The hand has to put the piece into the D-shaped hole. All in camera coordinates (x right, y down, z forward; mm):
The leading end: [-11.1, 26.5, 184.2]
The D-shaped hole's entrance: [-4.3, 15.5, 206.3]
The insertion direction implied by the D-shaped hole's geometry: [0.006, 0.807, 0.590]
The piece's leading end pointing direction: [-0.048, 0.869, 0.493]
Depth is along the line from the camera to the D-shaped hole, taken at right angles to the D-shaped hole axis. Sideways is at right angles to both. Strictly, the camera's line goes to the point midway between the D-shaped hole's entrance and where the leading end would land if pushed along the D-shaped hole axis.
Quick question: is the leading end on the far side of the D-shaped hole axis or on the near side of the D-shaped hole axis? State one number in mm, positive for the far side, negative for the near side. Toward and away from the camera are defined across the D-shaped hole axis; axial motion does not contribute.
-24.0

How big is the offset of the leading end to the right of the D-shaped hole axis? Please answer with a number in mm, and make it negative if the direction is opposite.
-8.2

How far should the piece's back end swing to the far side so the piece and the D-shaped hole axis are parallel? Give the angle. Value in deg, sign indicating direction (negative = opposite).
-6

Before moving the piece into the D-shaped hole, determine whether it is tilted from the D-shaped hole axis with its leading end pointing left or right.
Left
